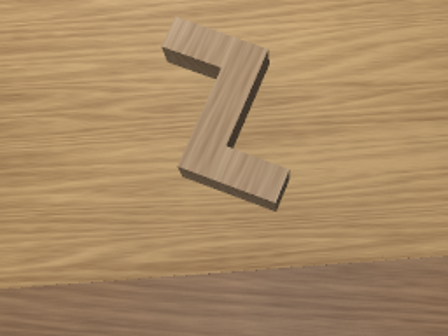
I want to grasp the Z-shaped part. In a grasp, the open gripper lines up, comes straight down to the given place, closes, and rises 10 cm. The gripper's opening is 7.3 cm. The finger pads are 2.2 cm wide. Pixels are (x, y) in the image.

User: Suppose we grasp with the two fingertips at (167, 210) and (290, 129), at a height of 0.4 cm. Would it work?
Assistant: Yes.
